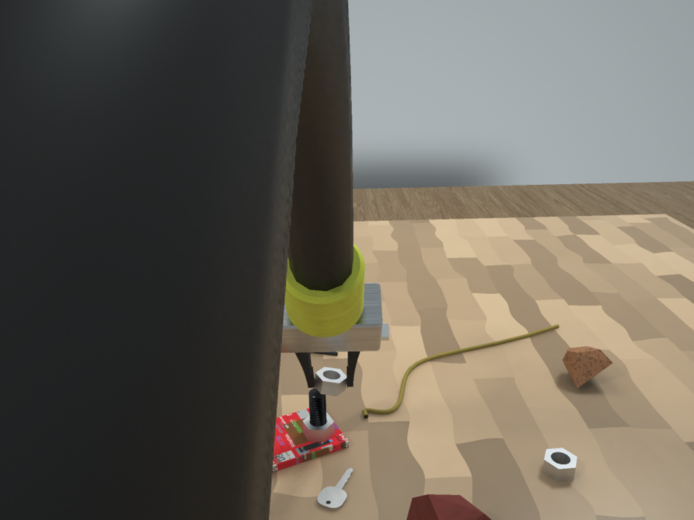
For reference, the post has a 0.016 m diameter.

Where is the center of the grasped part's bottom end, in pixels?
(329, 387)
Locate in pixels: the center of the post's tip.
(317, 392)
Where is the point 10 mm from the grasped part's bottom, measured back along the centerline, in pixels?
(331, 378)
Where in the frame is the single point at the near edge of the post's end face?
(317, 396)
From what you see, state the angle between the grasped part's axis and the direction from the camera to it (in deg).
60°
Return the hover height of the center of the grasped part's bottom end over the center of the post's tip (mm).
2.5 mm
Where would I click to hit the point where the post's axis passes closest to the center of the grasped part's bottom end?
(317, 389)
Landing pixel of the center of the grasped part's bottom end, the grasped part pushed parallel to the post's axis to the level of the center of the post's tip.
(329, 390)
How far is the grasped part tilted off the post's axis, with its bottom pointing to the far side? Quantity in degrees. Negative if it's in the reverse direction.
-2
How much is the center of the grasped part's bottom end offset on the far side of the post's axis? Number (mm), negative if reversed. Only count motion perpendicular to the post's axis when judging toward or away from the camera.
+2.4
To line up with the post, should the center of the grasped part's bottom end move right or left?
left
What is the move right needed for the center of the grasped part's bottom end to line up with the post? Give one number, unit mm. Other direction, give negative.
-11.5
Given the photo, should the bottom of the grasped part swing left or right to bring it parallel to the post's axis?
right
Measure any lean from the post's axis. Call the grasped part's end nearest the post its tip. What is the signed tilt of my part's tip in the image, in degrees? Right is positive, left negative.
-9°
